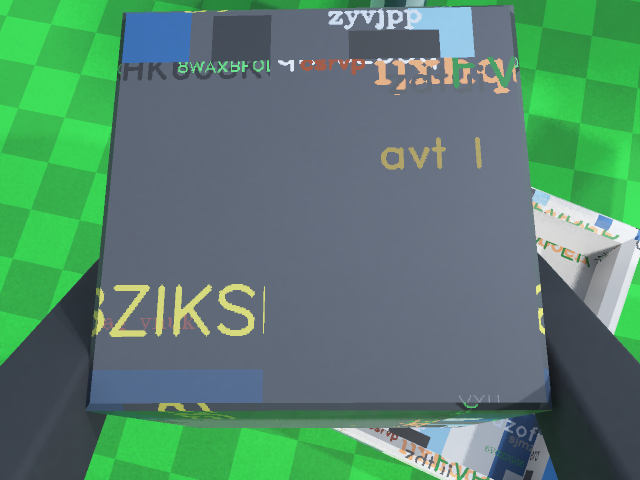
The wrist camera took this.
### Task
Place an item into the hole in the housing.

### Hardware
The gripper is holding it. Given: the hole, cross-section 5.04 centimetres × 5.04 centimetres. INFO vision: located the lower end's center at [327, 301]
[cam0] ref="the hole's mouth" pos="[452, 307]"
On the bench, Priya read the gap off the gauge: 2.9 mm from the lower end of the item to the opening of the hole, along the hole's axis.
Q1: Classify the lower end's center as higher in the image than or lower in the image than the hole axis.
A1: higher

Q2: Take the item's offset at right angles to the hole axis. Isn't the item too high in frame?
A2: Yes

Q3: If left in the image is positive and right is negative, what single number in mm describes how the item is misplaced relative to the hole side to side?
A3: +23.2 mm

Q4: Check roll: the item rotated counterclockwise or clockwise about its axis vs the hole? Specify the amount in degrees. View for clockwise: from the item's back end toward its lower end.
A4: 24° counterclockwise
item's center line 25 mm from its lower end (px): [323, 267]
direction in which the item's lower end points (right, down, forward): [0.03, 0.29, 0.96]
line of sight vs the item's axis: 12°
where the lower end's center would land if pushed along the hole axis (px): [327, 304]
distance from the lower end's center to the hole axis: 23.2 mm
